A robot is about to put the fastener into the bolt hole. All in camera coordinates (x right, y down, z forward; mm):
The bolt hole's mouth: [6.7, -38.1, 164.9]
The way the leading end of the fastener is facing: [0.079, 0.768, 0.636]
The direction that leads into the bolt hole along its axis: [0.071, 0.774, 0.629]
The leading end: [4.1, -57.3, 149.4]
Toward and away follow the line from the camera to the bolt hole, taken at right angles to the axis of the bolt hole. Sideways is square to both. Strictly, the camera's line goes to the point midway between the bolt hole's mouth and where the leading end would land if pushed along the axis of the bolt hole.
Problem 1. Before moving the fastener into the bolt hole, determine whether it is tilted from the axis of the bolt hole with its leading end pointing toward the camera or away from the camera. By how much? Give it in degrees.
1 deg away
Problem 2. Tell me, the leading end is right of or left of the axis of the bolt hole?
Left
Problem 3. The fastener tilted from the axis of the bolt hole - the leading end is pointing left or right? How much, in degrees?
0 deg
